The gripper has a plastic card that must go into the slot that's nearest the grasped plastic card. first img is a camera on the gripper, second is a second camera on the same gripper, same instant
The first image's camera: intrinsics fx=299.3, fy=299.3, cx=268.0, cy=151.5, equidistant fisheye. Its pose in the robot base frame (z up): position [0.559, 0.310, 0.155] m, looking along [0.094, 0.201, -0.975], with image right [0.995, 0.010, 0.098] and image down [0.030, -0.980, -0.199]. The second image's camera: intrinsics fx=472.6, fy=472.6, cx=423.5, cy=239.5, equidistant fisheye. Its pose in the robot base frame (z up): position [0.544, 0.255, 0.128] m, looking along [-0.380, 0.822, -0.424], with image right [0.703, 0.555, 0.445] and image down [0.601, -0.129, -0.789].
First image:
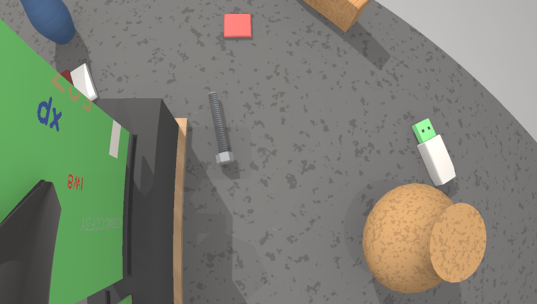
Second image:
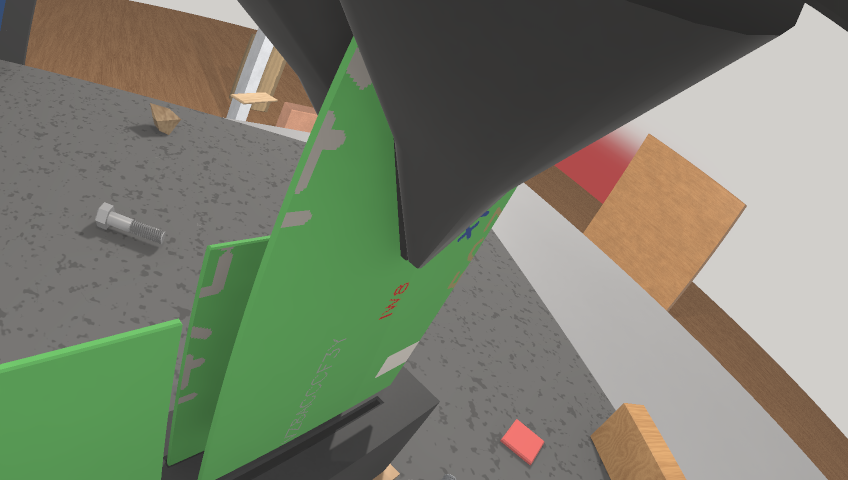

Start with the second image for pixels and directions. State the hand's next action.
It's lined up and straight, so guide it straight in.
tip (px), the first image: [122, 205]
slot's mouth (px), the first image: [129, 205]
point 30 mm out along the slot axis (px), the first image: [94, 202]
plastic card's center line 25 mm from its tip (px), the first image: [91, 201]
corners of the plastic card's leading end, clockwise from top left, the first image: [127, 136], [129, 136], [122, 274], [120, 274]
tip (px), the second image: [308, 429]
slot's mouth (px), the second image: [300, 446]
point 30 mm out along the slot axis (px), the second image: [348, 357]
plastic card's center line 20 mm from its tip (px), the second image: [341, 368]
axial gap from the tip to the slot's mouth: 6.8 mm
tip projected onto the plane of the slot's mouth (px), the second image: [299, 445]
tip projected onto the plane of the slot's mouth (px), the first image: [128, 205]
